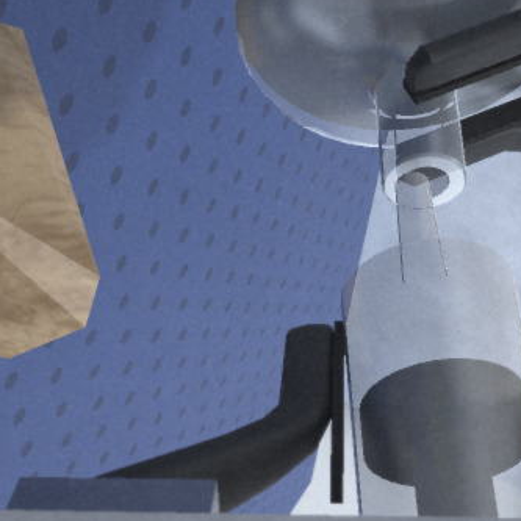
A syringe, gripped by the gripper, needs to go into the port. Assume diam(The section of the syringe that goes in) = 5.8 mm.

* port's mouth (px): (424, 183)
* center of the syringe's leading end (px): (411, 183)
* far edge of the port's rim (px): (425, 199)
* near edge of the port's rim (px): (422, 167)
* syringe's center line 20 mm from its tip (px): (428, 302)
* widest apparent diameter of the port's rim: 51 px
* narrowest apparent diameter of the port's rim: 32 px
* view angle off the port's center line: 51.1°
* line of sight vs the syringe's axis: 47.2°
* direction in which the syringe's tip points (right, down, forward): [-0.05, -0.86, 0.51]
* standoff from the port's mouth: 0.002 m
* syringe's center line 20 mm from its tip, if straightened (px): (423, 308)
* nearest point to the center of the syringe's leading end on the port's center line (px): (425, 196)
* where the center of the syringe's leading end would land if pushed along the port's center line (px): (410, 170)

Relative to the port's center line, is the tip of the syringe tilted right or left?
left

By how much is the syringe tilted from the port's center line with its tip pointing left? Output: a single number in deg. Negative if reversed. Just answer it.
1.9

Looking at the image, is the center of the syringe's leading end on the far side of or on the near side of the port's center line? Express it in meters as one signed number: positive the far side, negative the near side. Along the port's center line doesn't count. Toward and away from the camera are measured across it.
-0.003

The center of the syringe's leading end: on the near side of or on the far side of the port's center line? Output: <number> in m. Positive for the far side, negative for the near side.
-0.003

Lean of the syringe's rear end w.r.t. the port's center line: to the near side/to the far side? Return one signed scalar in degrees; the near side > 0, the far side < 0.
3.8

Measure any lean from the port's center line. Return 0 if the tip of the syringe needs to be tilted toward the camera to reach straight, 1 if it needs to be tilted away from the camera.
0
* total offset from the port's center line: 0.004 m
